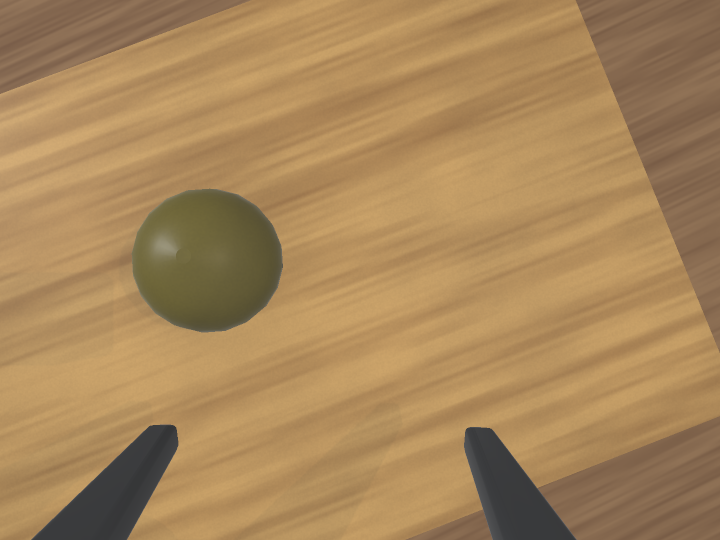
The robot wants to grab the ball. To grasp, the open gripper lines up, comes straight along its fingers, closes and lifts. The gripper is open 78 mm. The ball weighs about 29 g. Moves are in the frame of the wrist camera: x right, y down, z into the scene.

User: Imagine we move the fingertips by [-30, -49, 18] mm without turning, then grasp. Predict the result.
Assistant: It's held firmly, and lifts cleanly.

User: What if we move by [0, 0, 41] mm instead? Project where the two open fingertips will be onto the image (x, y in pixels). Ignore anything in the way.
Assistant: [222, 395] and [438, 397]
